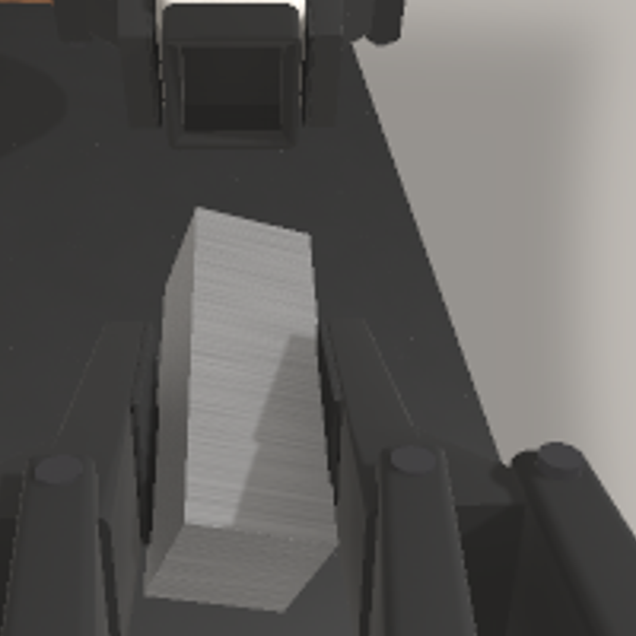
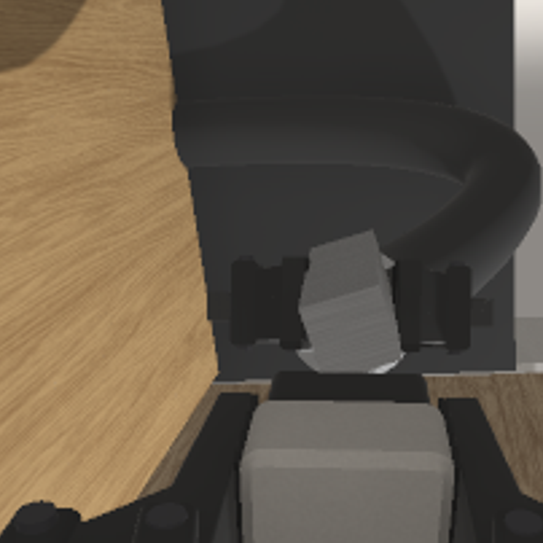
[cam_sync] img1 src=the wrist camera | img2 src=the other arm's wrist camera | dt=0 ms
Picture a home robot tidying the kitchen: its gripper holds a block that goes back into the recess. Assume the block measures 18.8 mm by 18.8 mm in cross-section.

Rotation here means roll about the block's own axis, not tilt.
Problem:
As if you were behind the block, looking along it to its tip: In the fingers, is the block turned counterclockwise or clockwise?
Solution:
Clockwise
